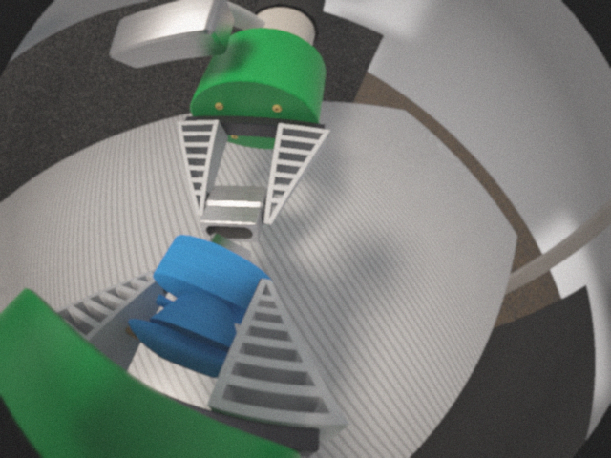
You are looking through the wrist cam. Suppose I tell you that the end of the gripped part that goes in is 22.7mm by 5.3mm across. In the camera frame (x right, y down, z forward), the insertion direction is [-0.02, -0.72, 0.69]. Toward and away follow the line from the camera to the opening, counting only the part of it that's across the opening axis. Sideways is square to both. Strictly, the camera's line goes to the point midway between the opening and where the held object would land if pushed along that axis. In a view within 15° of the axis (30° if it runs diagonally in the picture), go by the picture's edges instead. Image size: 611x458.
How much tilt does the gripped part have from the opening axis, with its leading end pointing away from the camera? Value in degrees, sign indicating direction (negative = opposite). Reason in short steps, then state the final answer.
Leading end at [231, 244]
50 mm back along its center line: [196, 339]
If it were straight, that would be at [208, 343]
The difference has a component of 0.1 px closer to the camera
At about 0.54 px/mm, that's 0.1 / 0.54 = 0.2 mm
Its rear end leans asin(0.2 / 50) = 0° that way
Answer: 0
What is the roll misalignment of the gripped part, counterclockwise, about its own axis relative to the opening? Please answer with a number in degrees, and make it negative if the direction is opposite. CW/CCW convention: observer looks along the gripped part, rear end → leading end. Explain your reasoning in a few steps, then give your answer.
Across its leading end, its midline runs from [213, 235] to [250, 254]
Matched to the opening, that would run from [212, 242] to [251, 247]
So it's rolled about 30° clockwise
Answer: -30
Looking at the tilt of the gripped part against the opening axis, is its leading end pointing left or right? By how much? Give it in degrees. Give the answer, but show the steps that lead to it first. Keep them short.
Leading end at [231, 244]
50 mm back along its center line: [196, 339]
If it were straight, that would be at [208, 343]
The difference has a component of 13.2 px left
At about 2.62 px/mm, that's 13.2 / 2.62 = 5.0 mm
Its rear end leans asin(5.0 / 50) = 6° that way, so its leading end points right
Answer: right, 6°
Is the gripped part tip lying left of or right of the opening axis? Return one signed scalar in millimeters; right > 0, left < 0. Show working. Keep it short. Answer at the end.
Leading end at [231, 244], opening at [228, 232]
Gap along the axis ≈ 8.4 mm
Pushed straight in, it lands at [235, 232]
Its miss has a component of 6.3 px right
Scale that way ≈ 1.87 px/mm
Offset = 6.3 / 1.87 = 3.4 mm
Answer: 3.4
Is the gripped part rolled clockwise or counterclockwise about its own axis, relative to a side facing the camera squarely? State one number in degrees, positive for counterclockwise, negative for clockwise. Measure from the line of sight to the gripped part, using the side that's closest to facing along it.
-4
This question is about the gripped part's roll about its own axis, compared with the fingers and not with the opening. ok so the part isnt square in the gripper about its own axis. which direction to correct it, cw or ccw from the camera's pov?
ccw
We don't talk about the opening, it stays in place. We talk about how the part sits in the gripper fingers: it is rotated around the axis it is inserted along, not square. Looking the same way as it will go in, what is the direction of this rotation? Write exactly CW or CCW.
CW
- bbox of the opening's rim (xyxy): [206, 226, 251, 238]
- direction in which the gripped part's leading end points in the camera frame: [0.07, -0.68, 0.73]
